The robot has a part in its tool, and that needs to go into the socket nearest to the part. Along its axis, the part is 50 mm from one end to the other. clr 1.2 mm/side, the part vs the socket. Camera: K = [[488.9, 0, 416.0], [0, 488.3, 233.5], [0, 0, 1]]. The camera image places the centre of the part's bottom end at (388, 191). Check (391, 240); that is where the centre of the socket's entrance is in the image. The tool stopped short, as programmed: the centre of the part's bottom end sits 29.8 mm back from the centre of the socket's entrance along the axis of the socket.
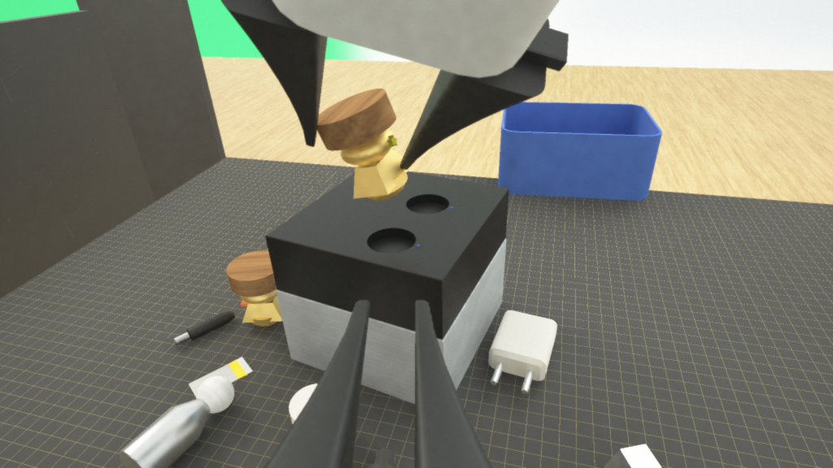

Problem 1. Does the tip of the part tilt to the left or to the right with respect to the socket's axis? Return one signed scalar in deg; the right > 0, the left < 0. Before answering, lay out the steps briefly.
Tip at (388, 191)
30 mm back along its center line: (365, 141)
If it were straight, that would be at (384, 137)
The difference has a component of 19.4 px to the left
At about 1.97 px/mm, that's 19.4 / 1.97 = 9.8 mm
Its upper end leans asin(9.8 / 30) = 19° that way, so its tip points to the right
=> 19

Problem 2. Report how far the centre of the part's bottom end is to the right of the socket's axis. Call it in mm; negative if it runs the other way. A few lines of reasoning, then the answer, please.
Tip at (388, 191), socket at (391, 240)
Gap along the axis ≈ 29.8 mm
Pushed straight in, it lands at (391, 238)
Its miss has a component of 0.1 px to the right
Scale that way ≈ 1.76 px/mm
Offset = 0.1 / 1.76 = 0.1 mm
=> 0.1

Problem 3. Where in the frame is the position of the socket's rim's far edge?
(390, 228)

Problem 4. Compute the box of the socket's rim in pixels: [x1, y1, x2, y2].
[367, 227, 416, 253]

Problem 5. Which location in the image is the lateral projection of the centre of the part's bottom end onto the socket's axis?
(388, 192)

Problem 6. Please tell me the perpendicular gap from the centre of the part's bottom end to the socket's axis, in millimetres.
2.0 mm
